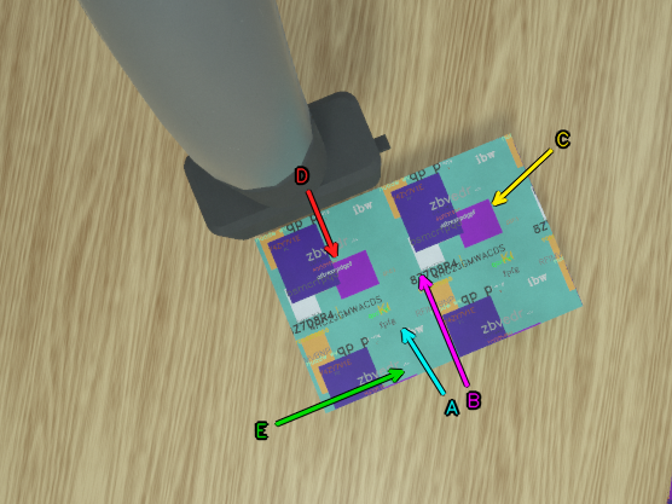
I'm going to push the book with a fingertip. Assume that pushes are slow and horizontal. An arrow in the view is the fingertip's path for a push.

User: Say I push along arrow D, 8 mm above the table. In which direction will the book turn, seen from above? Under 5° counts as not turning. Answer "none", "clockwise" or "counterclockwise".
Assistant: counterclockwise
